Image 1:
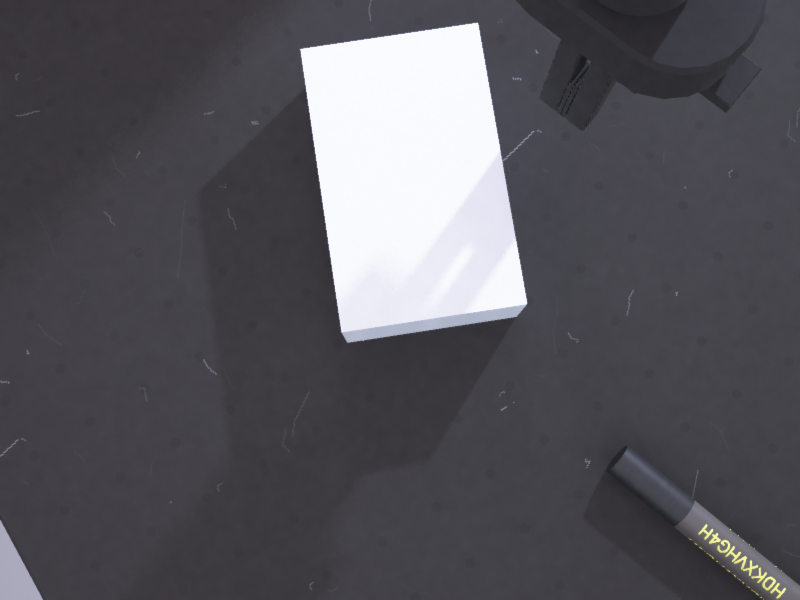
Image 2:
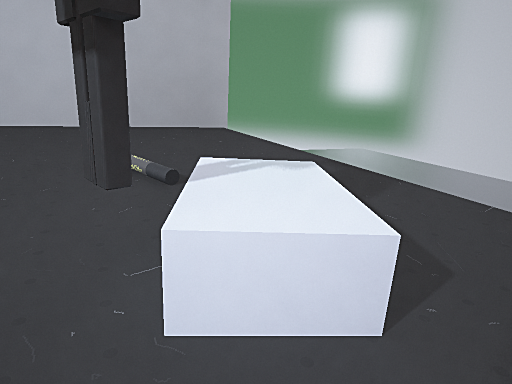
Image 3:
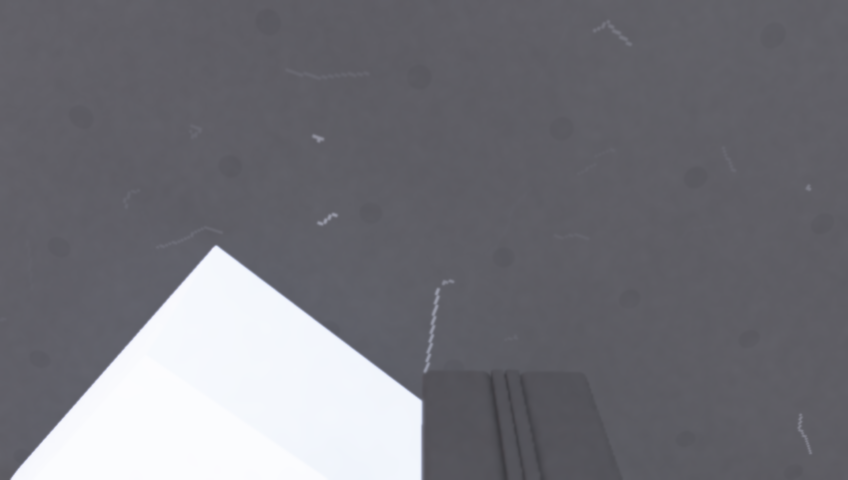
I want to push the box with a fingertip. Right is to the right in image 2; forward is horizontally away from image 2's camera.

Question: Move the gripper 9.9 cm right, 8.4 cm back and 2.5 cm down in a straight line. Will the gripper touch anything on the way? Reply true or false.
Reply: true
